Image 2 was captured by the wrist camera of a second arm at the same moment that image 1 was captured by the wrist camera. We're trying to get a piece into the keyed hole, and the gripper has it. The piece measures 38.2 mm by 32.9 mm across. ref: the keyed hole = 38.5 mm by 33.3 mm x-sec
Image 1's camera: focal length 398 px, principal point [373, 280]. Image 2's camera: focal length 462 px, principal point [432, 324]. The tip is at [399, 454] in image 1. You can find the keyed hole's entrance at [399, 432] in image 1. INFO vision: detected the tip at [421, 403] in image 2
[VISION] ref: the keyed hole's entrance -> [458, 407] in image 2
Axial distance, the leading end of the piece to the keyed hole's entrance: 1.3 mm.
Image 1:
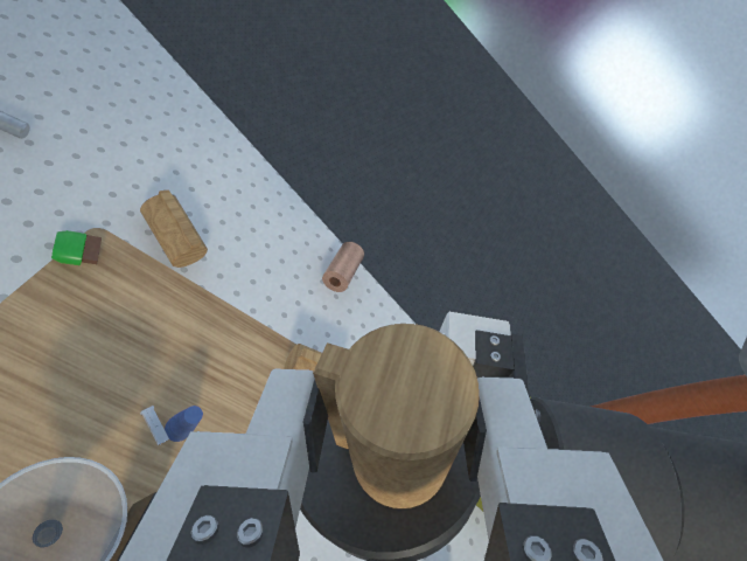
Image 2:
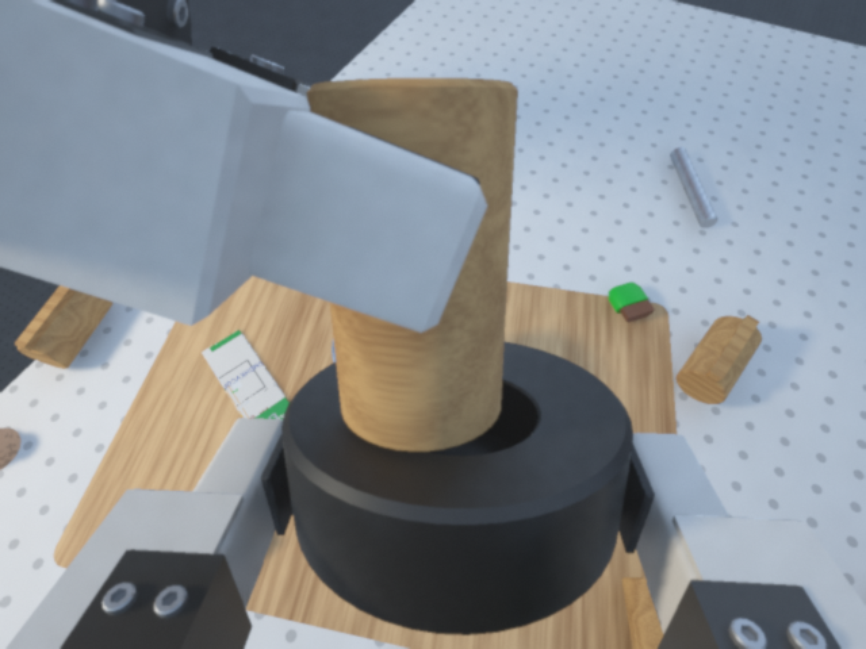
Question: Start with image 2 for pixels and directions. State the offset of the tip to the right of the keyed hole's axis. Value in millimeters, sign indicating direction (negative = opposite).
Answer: -7.8
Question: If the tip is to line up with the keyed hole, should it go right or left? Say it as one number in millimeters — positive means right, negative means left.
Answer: 7.8
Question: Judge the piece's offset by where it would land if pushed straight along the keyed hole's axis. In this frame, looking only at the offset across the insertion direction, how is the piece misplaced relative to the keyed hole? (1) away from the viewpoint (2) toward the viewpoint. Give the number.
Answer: 2
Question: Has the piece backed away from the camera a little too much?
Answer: No
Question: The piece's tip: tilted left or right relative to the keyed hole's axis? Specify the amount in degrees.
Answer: right, 0.2°
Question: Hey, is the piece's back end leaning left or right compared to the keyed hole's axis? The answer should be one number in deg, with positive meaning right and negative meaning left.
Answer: -0.2
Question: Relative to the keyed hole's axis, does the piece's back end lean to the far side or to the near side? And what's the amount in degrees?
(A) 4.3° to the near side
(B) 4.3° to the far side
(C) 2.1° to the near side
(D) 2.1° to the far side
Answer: A
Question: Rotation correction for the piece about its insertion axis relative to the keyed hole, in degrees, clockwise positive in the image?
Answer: -15.8
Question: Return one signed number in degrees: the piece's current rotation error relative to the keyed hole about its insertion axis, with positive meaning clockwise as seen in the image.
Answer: 15.8
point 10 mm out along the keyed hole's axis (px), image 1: [397, 423]
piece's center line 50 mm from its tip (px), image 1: [405, 398]
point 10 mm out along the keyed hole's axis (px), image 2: [458, 364]
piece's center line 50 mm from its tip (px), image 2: [414, 149]
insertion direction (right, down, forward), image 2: [0.01, 0.94, 0.34]
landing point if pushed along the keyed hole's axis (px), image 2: [421, 408]
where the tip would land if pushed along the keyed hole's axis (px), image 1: [400, 455]
